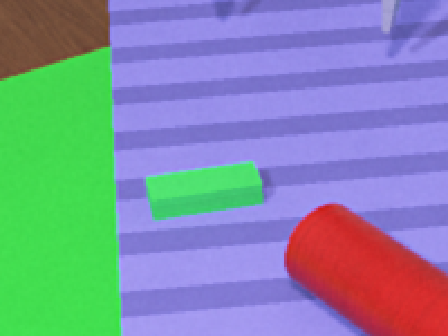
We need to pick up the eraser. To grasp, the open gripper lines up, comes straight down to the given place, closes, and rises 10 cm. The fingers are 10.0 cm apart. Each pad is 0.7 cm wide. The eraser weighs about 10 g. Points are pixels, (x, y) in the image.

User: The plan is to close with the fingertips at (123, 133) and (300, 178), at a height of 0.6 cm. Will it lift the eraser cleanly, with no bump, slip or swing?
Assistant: No
